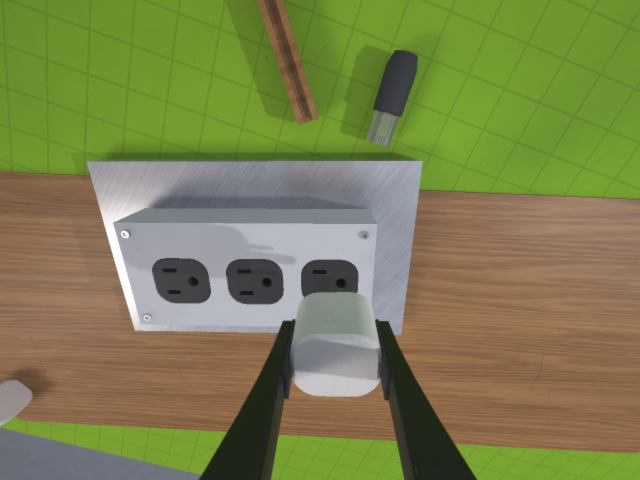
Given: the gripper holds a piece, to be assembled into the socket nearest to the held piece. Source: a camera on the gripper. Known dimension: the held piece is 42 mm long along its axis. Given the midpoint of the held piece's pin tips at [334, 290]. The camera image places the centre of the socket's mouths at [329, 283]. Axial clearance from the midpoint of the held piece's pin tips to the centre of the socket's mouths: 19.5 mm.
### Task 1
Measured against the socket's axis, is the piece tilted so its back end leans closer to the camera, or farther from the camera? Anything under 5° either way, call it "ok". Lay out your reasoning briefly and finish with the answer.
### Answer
If it were straight, the piece would be seen about 32° from end-on
It's seen about 34° from end-on
Its back end leans 34 - 32 = 2° farther from the camera, so its tip points closer to the camera
Answer: ok

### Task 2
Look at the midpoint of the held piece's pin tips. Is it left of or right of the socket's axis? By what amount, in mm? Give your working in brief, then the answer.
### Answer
Tip at [334, 290], socket at [329, 283]
Gap along the axis ≈ 19.5 mm
Pushed straight in, it lands at [333, 269]
Its miss has a component of 4.6 px right
Scale that way ≈ 1.99 px/mm
Offset = 4.6 / 1.99 = 2.3 mm
Answer: Right, 2.3 mm

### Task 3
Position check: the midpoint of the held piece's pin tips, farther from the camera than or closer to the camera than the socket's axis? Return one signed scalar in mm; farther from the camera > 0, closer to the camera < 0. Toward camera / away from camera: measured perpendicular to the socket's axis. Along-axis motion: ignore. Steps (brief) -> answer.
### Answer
Tip at [334, 290], socket at [329, 283]
Gap along the axis ≈ 19.5 mm
Pushed straight in, it lands at [333, 269]
Its miss has a component of 14.0 px closer to the camera
Scale that way ≈ 1.75 px/mm
Offset = 14.0 / 1.75 = 8.0 mm
Answer: -8.0
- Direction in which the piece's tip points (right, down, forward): [0.04, -0.39, 0.92]
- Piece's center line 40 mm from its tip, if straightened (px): [338, 361]
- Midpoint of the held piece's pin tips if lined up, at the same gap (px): [329, 305]
